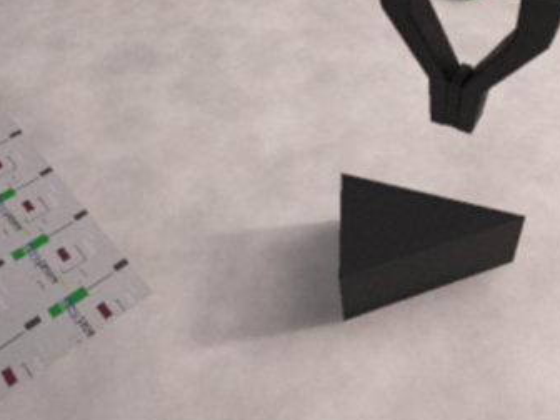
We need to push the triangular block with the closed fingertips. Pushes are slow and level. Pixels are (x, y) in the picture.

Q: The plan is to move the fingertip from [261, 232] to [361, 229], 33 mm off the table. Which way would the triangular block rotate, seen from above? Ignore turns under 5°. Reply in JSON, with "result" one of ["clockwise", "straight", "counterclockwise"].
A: {"result": "straight"}
